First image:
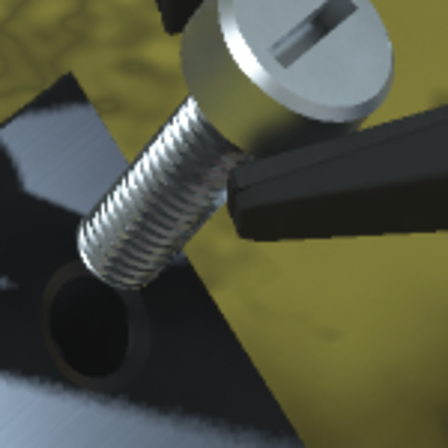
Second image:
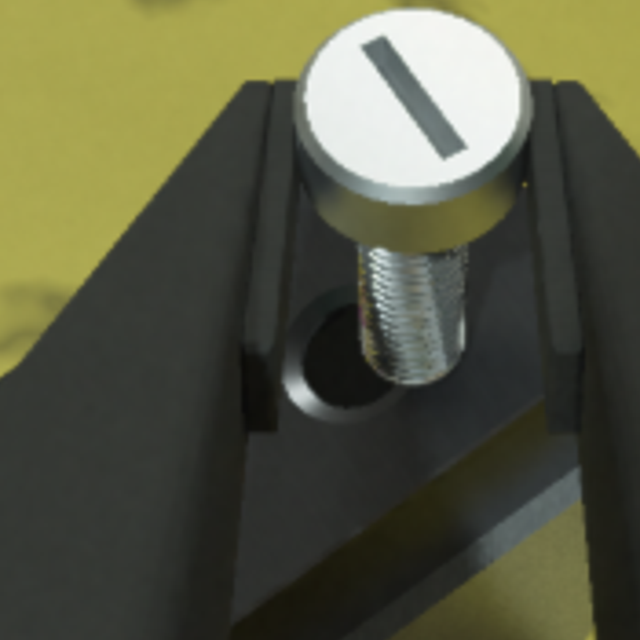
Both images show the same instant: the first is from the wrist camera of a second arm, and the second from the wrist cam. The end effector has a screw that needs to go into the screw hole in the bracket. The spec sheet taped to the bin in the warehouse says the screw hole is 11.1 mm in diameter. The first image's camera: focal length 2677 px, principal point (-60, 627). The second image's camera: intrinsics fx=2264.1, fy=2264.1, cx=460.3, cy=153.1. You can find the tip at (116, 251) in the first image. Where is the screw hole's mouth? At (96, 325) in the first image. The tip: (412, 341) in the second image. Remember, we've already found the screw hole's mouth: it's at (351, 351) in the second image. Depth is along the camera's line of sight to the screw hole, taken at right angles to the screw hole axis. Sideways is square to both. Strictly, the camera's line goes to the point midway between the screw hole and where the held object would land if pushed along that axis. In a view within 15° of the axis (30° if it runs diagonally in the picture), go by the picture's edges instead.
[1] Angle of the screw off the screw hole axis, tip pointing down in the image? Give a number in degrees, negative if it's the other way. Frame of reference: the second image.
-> +6
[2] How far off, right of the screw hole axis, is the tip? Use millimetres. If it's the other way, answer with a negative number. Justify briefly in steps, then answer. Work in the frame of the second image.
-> Tip at (412, 341), screw hole at (351, 351)
Gap along the axis ≈ 3.5 mm
Pushed straight in, it lands at (423, 354)
Its miss has a component of 72.2 px right
Scale that way ≈ 9.98 px/mm
Offset = 72.2 / 9.98 = 7.2 mm
=> +7.2
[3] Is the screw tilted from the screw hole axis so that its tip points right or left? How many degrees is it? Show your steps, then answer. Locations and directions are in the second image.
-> Tip at (412, 341)
30 mm back along its center line: (412, 168)
If it were straight, that would be at (306, 205)
The difference has a component of 100.8 px right
At about 11.53 px/mm, that's 100.8 / 11.53 = 8.7 mm
Its tail end leans asin(8.7 / 30) = 17° that way, so its tip points left
=> 17° left
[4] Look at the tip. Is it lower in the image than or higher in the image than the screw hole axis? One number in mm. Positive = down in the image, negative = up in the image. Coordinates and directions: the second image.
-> +1.2
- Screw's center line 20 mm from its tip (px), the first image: (206, 148)
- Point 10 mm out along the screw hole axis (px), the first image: (152, 305)
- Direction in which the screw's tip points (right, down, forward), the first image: [-0.40, 0.39, 0.83]
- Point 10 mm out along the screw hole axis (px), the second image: (317, 311)
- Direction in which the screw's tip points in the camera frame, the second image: [-0.02, 0.55, 0.84]
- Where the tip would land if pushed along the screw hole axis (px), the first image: (97, 258)
